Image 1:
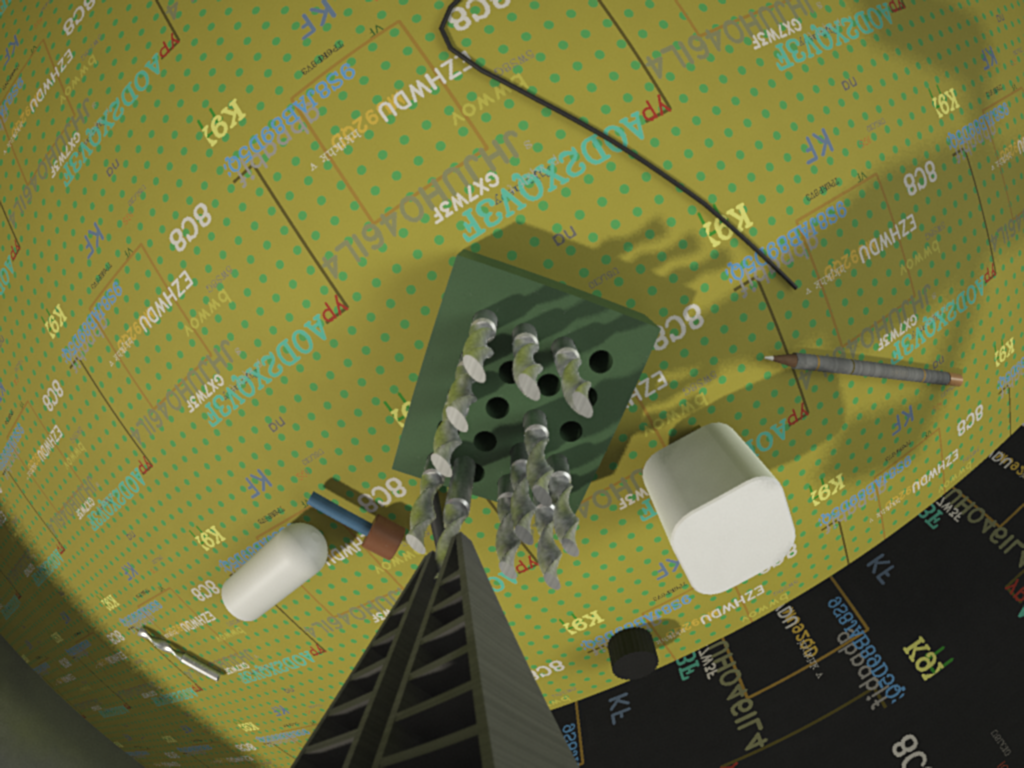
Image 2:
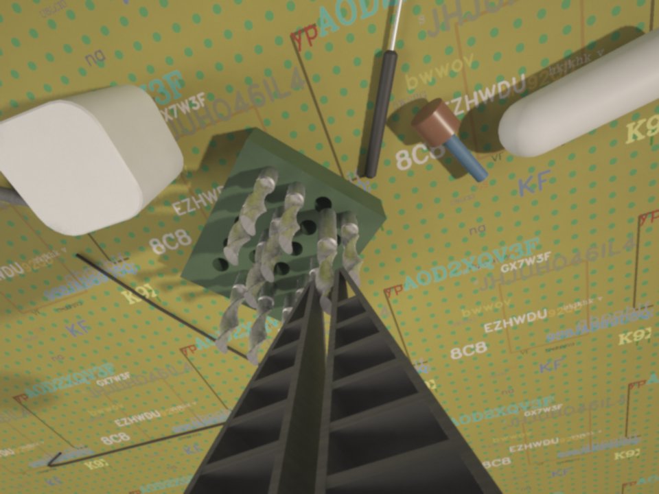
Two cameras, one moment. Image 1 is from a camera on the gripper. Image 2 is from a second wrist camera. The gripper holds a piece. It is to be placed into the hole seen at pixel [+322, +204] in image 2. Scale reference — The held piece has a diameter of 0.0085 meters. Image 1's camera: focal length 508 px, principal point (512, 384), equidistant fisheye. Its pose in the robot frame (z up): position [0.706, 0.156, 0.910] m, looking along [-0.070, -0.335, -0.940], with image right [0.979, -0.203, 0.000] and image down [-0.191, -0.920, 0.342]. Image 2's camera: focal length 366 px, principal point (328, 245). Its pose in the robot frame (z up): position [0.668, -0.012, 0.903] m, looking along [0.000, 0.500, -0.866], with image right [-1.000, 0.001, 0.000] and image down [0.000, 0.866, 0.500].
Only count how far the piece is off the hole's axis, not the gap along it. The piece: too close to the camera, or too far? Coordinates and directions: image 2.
Too far
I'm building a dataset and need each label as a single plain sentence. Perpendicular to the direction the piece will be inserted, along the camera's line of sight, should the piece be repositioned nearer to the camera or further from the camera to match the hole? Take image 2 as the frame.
It should be repositioned nearer to the camera.
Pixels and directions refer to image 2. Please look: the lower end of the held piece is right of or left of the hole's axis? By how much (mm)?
right, 2.3 mm
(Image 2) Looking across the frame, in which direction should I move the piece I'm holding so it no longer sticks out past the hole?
To the left.
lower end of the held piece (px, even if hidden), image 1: (464, 464)
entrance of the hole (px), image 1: (473, 472)
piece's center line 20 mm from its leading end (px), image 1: (460, 491)
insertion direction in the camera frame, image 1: [0.00, -0.34, 0.94]
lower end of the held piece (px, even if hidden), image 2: (327, 215)
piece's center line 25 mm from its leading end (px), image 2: (327, 239)
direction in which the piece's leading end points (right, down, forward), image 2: [0.00, -0.50, 0.87]
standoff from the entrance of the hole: 1.2 mm
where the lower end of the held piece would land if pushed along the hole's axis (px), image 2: (327, 214)
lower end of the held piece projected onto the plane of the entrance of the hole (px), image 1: (465, 462)
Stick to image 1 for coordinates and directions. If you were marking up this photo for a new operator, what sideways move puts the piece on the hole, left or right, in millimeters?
Right, 3.9 mm
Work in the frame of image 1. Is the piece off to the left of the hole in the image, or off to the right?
It's off to the left.
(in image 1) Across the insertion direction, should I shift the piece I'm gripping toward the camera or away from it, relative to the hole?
I should shift it away from the camera.
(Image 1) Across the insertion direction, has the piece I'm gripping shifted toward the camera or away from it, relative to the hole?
It has shifted toward the camera.
